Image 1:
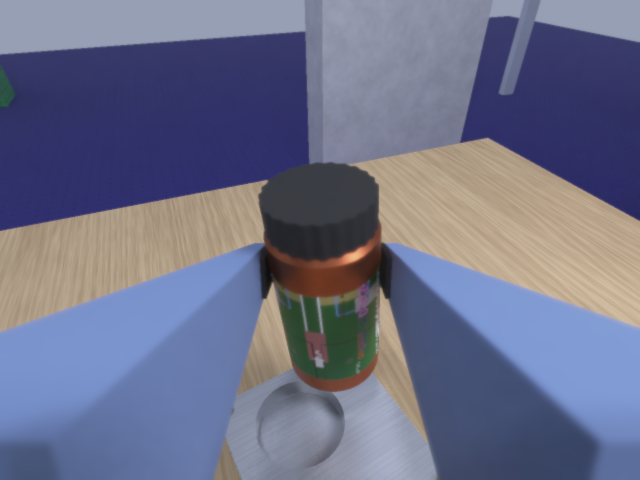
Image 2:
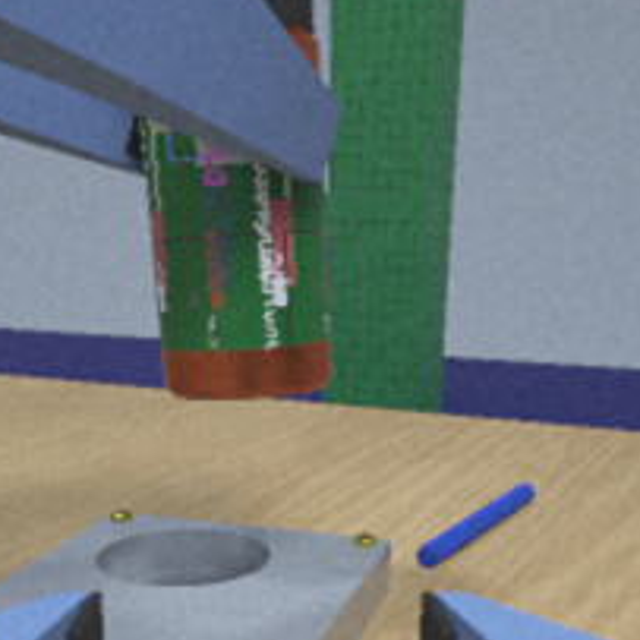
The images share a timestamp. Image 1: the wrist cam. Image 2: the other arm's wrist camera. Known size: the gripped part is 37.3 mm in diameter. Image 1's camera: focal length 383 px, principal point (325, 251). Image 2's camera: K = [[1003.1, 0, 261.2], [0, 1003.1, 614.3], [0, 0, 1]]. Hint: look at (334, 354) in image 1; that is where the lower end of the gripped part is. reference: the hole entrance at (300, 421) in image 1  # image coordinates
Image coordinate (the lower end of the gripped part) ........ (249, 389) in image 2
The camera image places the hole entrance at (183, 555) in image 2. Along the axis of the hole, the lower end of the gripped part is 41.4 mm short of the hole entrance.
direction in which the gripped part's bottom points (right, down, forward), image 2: [0.06, 0.94, 0.34]
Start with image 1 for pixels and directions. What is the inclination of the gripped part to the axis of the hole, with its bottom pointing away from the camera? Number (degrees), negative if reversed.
0
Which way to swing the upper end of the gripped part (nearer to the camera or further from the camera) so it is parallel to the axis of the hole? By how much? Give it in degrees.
0 degrees
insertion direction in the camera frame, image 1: [0.00, 0.77, 0.63]
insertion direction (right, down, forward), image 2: [0.01, 0.92, 0.38]
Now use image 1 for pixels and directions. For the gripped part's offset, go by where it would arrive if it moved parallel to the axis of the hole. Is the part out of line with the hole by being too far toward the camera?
No
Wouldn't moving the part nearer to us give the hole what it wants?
Yes
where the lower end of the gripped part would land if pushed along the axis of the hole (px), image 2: (251, 564)
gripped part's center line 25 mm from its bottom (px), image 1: (330, 315)
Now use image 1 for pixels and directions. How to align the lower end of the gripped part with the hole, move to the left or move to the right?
left
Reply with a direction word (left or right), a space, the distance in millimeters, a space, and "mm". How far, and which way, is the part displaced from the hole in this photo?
right 16.4 mm
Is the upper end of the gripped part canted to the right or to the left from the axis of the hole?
left
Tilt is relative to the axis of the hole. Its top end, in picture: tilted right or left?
left
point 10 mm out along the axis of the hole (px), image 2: (181, 516)
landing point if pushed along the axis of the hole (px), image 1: (333, 404)
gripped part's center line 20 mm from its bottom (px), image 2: (242, 296)
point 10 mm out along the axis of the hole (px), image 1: (299, 410)
